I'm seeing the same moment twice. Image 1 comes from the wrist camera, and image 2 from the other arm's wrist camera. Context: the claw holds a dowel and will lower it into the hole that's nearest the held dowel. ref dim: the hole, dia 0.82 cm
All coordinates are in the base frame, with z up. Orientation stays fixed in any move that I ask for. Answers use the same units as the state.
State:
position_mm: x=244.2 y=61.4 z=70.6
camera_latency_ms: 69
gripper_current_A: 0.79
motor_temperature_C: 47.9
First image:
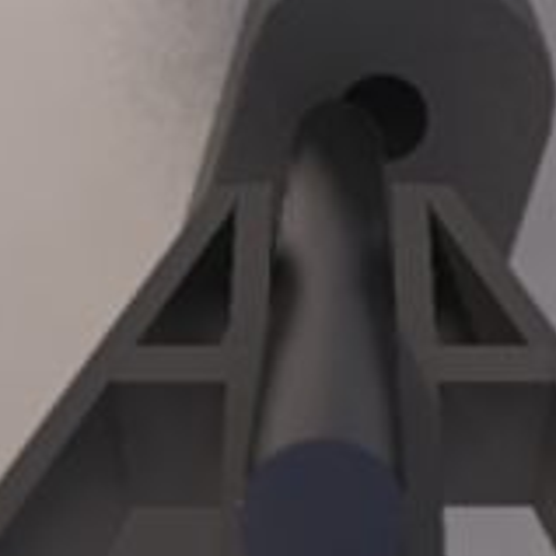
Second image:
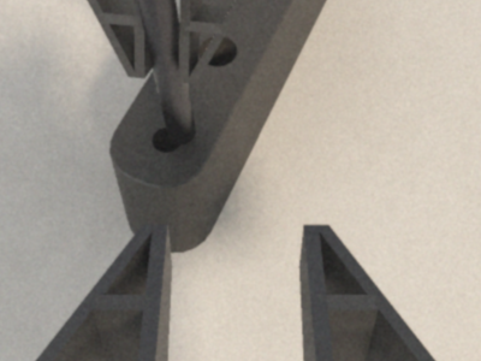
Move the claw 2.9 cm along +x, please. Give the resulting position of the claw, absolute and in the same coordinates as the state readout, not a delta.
x=273.2 y=61.4 z=70.6
